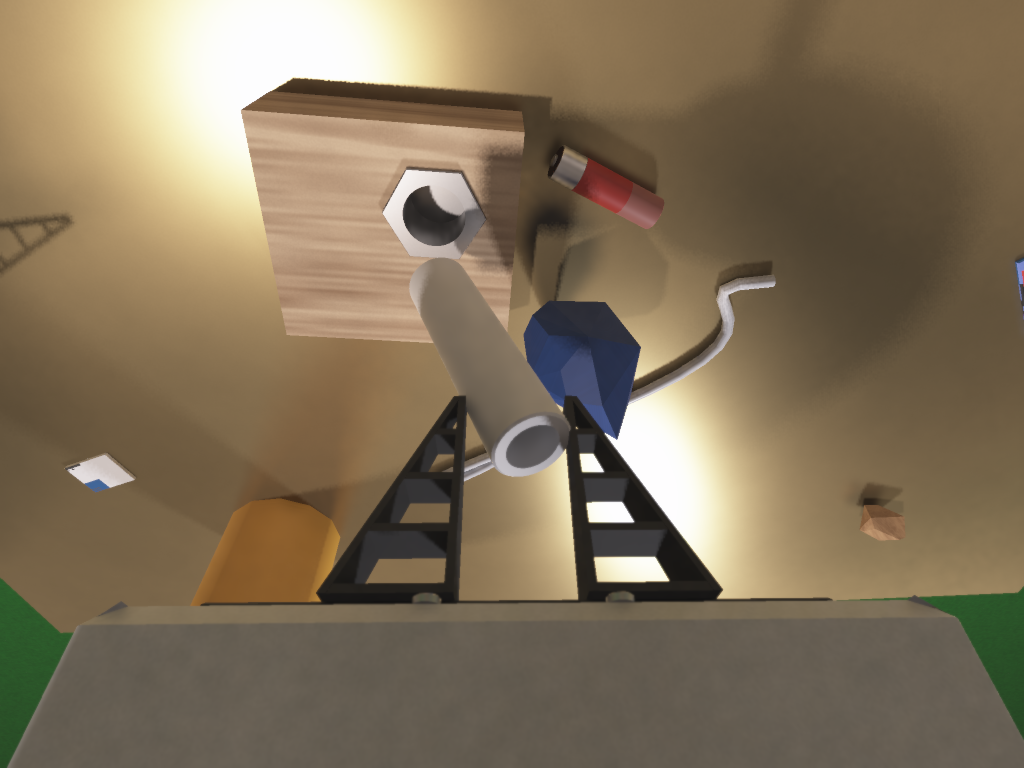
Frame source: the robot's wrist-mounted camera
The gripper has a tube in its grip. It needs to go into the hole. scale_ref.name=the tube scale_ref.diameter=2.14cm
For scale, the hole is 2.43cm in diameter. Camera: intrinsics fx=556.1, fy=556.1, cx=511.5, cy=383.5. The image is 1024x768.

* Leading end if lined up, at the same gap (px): (425,252)
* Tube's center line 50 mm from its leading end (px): (485,365)
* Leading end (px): (438,285)

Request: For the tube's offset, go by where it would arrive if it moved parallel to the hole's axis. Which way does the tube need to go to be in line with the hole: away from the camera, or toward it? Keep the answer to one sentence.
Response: It needs to go toward the camera.

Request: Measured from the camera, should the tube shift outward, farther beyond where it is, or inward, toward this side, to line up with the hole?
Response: Inward
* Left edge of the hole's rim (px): (402,208)
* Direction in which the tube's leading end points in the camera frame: [-0.37, -0.59, 0.72]

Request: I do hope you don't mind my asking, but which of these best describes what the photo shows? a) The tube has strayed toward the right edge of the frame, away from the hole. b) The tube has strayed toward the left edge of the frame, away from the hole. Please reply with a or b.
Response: a

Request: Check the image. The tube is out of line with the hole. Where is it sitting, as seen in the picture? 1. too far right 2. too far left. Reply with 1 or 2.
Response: 1
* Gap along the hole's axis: 32.0 mm

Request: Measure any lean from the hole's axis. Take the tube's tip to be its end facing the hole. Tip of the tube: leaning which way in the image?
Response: Left
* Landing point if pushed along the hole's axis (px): (445,247)
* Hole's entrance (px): (434,216)
